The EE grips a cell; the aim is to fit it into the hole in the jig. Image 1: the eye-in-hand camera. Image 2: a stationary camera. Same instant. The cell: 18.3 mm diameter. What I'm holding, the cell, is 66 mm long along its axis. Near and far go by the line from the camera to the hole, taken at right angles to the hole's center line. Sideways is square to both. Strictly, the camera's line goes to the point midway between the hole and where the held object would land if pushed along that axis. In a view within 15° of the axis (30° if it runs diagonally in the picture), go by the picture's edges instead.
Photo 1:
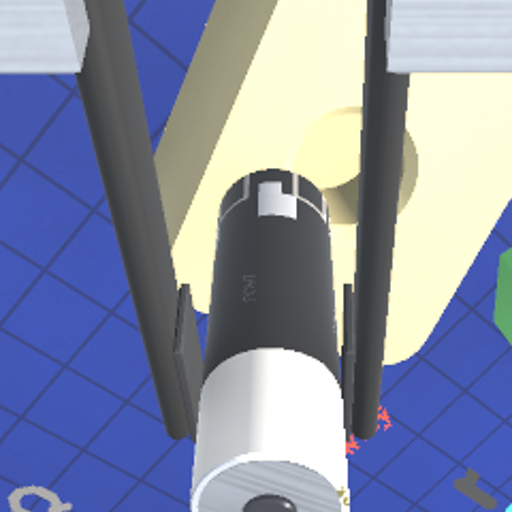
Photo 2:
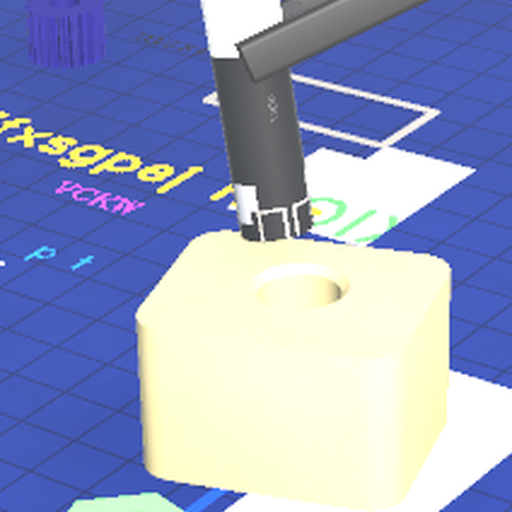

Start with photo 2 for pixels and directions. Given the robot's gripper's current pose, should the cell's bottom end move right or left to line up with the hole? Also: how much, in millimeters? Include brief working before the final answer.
Tip at (277, 231), hole at (299, 286)
Gap along the axis ≈ 7.6 mm
Pushed straight in, it lands at (278, 258)
Its miss has a component of 20.4 px left
Scale that way ≈ 4.13 px/mm
Offset = 20.4 / 4.13 = 4.9 mm
Answer: 4.9 mm right
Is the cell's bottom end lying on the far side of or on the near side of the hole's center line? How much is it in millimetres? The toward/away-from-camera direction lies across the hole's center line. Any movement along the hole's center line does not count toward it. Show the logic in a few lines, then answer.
Photo 2: tip at (277, 231), hole at (299, 286)
Photo 1: tip at (273, 217), hole at (351, 175)
Let g be the gap along the axis, d the offset away from photo 2's camera, and s the offset to the right in photo 2
s ≈ -4.9 mm
In photo 2 it looks 13.5 mm out along the axis: 0.89 g + 0.47 d = 13.5
In photo 1 it looks -1.8 mm out along the axis: 0.45 g - 0.58 d - 0.68 s = -1.8
Solving: g = 7.4 mm, d = 14.6 mm
Answer: 14.6 mm to the far side
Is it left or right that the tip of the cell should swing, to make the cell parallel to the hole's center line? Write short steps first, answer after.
Tip at (277, 231)
50 mm back along its center line: (245, 32)
If it were straight, that would be at (273, 40)
The difference has a component of 28.1 px left
At about 4.24 px/mm, that's 28.1 / 4.24 = 6.6 mm
Its rear end leans asin(6.6 / 50) = 8° that way, so its tip points right
Answer: Left
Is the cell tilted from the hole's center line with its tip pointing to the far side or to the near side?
Near side
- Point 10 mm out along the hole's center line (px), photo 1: (366, 198)
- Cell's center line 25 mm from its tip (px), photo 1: (272, 306)
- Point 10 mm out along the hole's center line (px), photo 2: (298, 249)
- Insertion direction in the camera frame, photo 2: [0.08, 0.86, 0.51]
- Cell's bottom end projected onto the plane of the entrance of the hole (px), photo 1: (265, 199)
